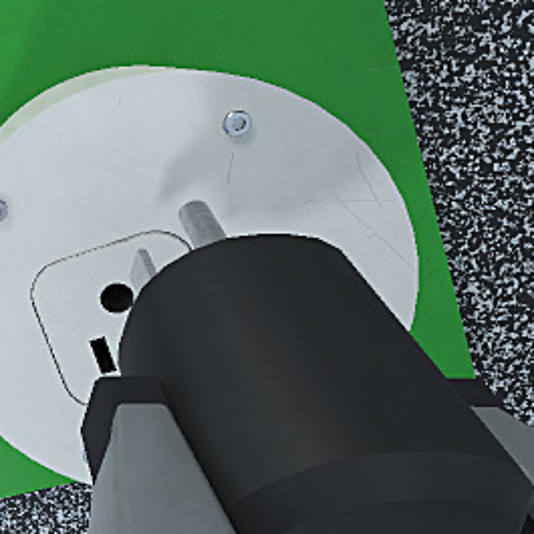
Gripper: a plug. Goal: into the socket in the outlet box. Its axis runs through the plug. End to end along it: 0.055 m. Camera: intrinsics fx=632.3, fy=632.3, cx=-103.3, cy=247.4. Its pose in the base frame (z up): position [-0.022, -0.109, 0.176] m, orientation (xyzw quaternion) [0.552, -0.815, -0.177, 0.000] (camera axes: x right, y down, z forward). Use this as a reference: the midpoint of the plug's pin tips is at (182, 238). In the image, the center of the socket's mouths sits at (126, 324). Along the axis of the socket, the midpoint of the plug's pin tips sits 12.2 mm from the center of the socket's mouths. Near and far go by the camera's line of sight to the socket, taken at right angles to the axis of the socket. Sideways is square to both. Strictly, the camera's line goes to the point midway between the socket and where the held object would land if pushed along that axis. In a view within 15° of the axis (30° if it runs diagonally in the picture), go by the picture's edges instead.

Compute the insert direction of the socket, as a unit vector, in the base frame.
[0.00, 0.00, -1.00]
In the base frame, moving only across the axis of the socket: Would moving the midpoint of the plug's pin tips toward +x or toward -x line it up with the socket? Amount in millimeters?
-x, 17.7 mm
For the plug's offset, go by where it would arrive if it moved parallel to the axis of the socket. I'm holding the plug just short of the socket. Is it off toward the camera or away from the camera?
It's off toward the camera.
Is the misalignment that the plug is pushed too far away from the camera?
No
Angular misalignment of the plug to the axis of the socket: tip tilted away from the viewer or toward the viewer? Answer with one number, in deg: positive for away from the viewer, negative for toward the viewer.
-24
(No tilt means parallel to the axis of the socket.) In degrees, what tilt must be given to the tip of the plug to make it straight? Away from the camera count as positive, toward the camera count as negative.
+24°
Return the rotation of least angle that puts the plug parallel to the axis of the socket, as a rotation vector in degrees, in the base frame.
[0, 25, 0]
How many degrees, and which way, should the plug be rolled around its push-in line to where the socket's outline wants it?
25° counterclockwise.
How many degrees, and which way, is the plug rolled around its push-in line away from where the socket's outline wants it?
25° clockwise.
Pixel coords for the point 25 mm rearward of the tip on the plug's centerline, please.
(242, 351)
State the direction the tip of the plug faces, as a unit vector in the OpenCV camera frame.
[0.01, -0.64, 0.77]
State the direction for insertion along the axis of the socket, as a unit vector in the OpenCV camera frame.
[0.19, -0.29, 0.94]
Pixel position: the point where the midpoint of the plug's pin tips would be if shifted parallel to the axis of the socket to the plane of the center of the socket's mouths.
(167, 220)
